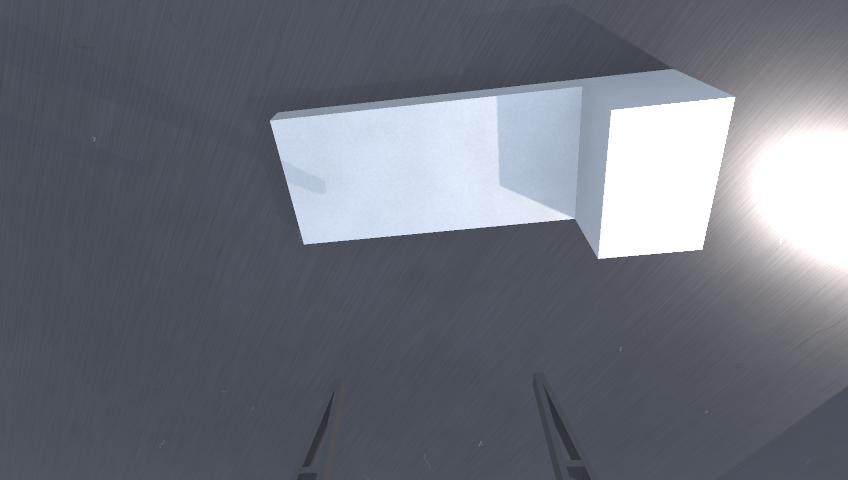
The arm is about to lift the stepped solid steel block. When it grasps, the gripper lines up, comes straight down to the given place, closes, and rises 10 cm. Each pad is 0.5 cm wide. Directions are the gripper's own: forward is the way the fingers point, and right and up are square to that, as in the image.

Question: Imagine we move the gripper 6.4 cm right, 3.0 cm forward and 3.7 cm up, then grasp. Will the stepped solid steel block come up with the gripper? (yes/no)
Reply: no

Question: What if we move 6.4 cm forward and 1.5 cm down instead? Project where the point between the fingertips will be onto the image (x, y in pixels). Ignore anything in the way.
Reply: (434, 285)

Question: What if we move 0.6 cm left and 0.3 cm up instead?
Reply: (415, 373)

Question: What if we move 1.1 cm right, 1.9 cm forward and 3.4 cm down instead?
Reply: (470, 410)
